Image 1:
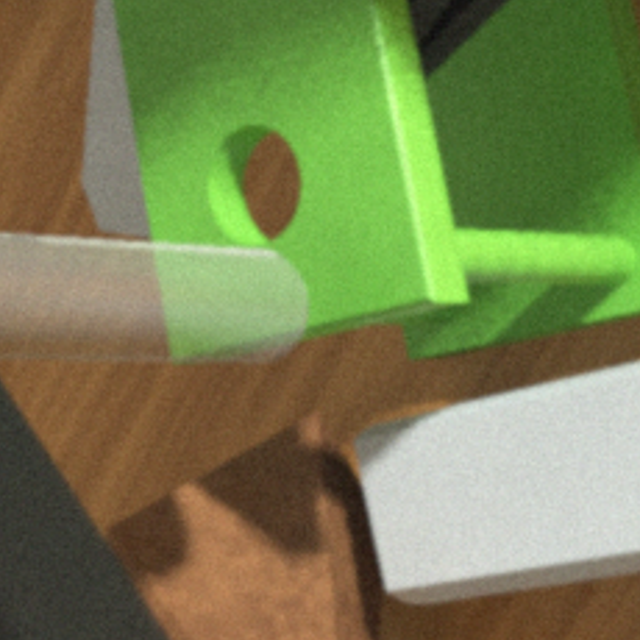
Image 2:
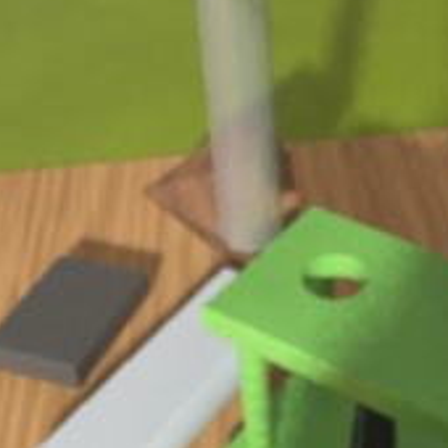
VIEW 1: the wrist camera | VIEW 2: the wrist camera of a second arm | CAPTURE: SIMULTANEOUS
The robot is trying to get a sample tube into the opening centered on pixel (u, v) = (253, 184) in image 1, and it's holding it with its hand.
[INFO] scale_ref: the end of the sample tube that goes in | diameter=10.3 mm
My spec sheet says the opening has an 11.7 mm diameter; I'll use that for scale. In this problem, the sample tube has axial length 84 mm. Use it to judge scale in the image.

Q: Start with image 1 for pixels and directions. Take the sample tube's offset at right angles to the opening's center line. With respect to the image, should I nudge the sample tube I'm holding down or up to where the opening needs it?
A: up
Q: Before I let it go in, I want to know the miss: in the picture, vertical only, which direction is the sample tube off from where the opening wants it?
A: Down
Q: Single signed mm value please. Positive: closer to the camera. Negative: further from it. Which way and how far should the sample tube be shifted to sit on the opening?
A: -8.5
